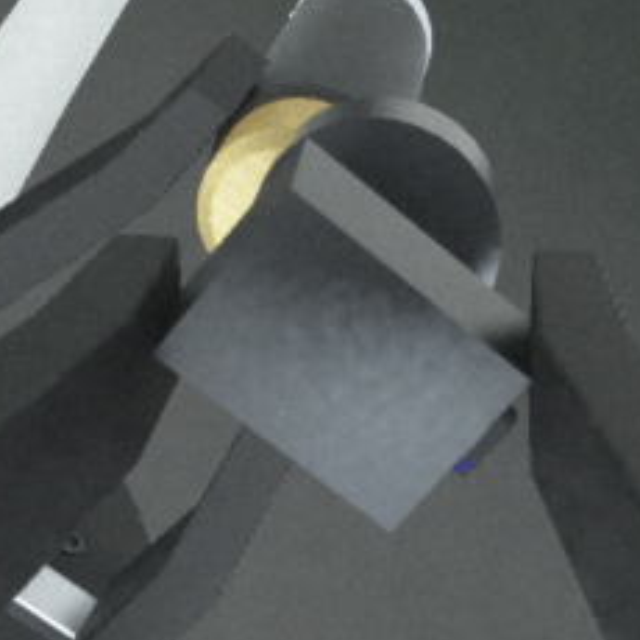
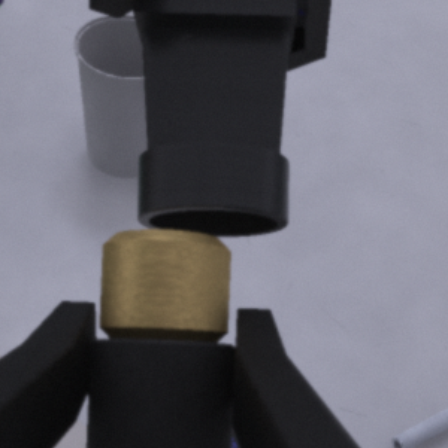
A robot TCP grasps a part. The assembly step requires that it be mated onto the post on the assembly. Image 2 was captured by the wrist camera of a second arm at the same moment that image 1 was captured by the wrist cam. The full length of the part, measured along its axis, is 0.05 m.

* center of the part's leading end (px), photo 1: (382, 213)
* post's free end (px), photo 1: (286, 221)
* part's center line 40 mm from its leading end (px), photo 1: (352, 329)
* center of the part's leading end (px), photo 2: (213, 223)
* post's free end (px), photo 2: (167, 238)
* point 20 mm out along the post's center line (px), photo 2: (172, 125)
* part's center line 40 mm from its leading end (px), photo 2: (216, 15)
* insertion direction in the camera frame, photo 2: [-0.04, 1.00, -0.01]
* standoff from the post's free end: 4.5 mm
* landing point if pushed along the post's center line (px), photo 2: (212, 247)
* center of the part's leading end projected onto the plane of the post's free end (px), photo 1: (385, 202)

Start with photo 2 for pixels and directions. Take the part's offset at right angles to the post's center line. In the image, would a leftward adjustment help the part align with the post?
Yes

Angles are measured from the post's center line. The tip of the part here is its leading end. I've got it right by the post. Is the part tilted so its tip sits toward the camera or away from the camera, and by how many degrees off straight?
Tip toward the camera, 2.0°

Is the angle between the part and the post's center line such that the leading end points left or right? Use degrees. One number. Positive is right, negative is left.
1.2

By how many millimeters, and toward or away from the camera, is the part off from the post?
9.4 mm away from the camera.
